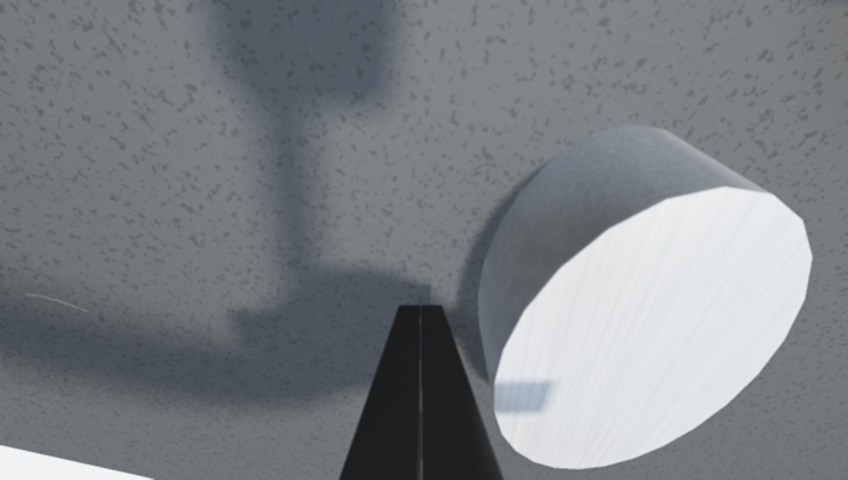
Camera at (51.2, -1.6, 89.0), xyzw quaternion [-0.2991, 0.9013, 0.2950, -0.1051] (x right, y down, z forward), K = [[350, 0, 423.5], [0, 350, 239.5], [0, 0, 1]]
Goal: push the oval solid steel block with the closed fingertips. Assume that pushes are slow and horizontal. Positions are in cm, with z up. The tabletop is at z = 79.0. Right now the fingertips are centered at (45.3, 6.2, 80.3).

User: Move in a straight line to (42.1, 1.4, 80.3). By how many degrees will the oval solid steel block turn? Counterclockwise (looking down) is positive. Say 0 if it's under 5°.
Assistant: -25

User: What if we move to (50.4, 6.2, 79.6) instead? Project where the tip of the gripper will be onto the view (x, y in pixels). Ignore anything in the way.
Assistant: (295, 236)

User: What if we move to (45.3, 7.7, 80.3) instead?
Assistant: (397, 334)

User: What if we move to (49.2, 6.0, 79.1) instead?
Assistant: (334, 240)

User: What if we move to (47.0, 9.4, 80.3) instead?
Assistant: (338, 340)
